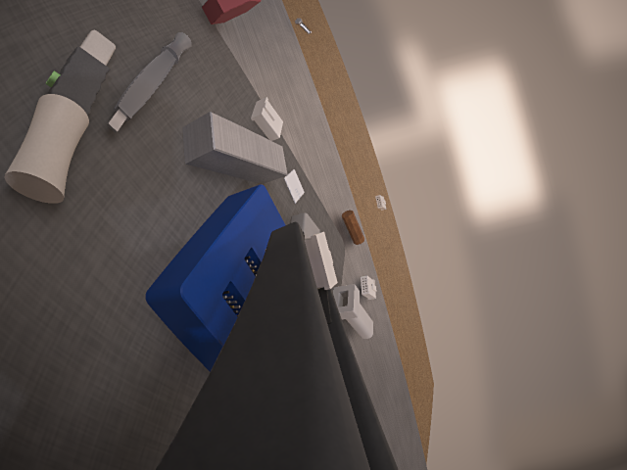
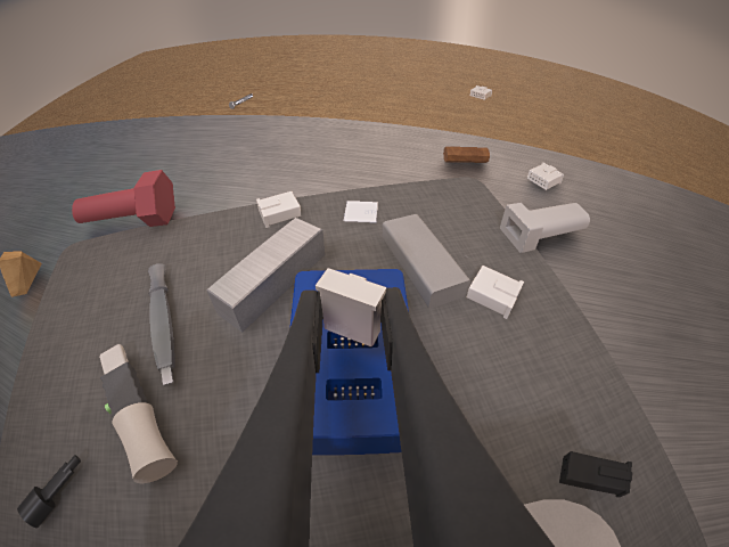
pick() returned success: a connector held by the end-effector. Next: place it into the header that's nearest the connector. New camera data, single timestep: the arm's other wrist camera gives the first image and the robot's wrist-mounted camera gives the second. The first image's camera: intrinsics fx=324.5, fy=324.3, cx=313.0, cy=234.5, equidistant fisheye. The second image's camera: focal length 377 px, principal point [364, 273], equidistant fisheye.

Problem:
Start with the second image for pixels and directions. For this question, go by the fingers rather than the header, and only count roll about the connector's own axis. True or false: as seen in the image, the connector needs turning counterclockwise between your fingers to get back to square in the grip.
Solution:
True

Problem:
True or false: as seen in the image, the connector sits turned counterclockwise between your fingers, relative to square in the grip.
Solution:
False

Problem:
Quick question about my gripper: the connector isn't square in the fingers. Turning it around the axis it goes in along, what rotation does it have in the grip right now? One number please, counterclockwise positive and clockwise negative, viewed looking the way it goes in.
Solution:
-27.0°

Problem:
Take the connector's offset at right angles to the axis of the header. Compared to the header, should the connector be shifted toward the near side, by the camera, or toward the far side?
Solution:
Toward the far side, 2.0 mm.

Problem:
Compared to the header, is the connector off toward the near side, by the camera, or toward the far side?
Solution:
Toward the near side, 2.0 mm.

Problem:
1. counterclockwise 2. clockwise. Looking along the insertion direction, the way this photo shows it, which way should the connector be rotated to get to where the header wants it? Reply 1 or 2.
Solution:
1

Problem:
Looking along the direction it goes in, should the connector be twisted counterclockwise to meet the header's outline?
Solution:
Yes.
